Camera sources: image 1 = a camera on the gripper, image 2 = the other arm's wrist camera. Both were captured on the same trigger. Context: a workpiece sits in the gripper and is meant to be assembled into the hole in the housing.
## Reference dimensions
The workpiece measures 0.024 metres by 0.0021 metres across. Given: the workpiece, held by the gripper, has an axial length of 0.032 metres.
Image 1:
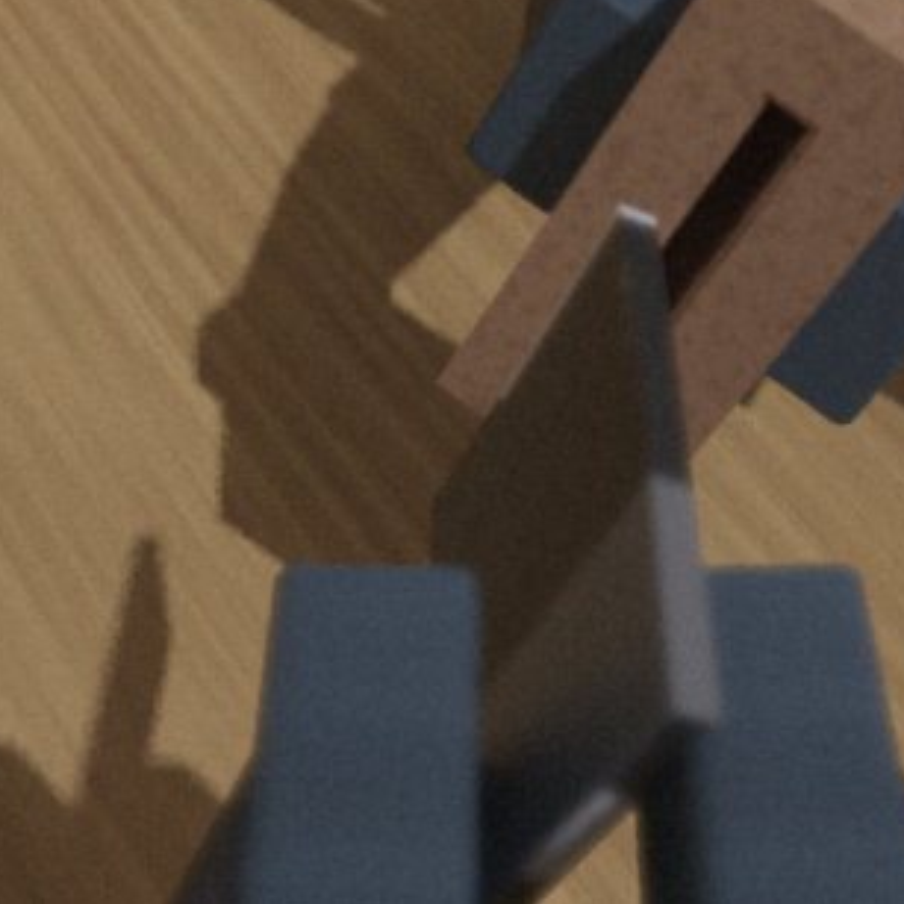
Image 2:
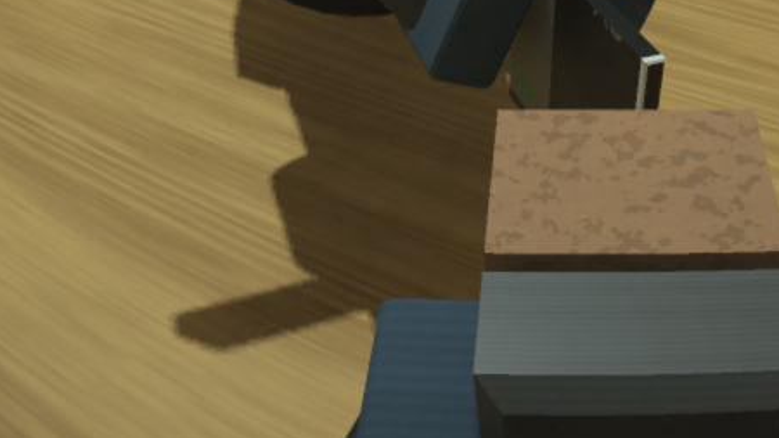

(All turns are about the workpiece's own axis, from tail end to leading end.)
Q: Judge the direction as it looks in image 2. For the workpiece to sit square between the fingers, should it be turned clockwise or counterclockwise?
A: Clockwise
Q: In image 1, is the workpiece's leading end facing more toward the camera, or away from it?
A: Away
